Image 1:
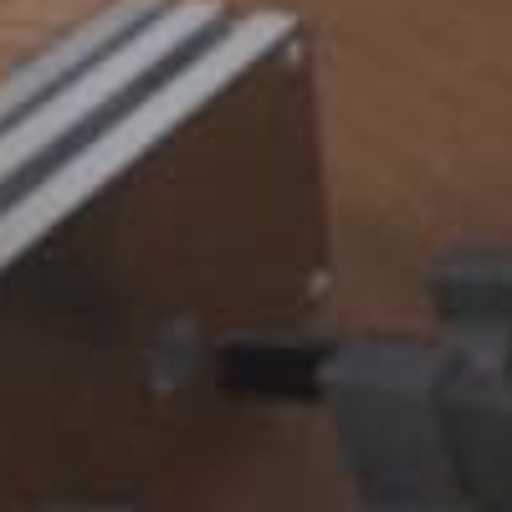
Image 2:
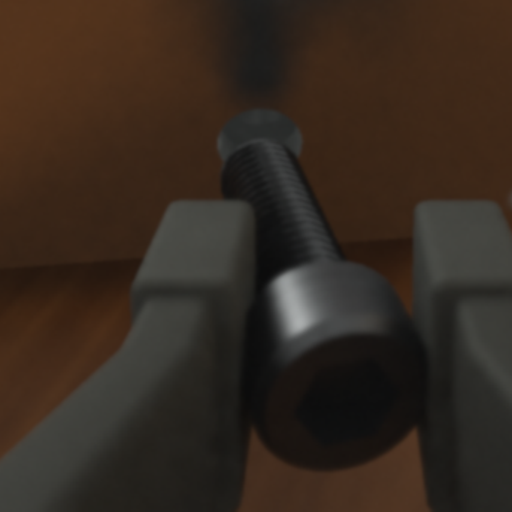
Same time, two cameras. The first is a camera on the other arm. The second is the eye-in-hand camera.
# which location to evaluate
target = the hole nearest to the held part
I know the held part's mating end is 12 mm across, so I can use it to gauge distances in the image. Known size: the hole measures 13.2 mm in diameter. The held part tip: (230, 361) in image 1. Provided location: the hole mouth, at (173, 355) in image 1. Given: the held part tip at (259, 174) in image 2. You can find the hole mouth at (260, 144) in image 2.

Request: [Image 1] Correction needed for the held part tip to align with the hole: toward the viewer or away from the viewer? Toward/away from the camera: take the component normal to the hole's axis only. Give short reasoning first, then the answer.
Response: Image 1: leading end at (230, 361), hole at (173, 355)
Image 2: leading end at (259, 174), hole at (260, 144)
Let g be the gap along the axis, d the offset away from image 1's camera, and s the offset downward in image 1
s ≈ -2.2 mm
In image 1 it looks 9.1 mm out along the axis: 0.85 g + 0.53 d = 9.1
In image 2 it looks -0.3 mm across the axis (right is positive): 0.68 d - 0.73 s = -0.3
Solving: g = 12.5 mm, d = -2.8 mm
So: Away
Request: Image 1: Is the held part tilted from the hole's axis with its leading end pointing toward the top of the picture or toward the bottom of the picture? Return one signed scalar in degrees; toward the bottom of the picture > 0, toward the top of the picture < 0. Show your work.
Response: Leading end at (230, 361)
10 mm back along its center line: (285, 365)
If it were straight, that would be at (282, 379)
The difference has a component of 14.7 px toward the top of the picture
At about 6.29 px/mm, that's 14.7 / 6.29 = 2.3 mm
Its back end leans asin(2.3 / 10) = 13° that way, so its leading end points toward the bottom of the picture
So: 13
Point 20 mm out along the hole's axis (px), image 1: (272, 391)
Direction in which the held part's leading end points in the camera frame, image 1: [-0.87, -0.04, 0.48]
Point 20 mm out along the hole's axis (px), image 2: (263, 227)
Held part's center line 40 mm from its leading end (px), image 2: (324, 341)
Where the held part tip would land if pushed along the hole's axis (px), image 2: (257, 125)
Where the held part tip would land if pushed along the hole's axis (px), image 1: (169, 339)
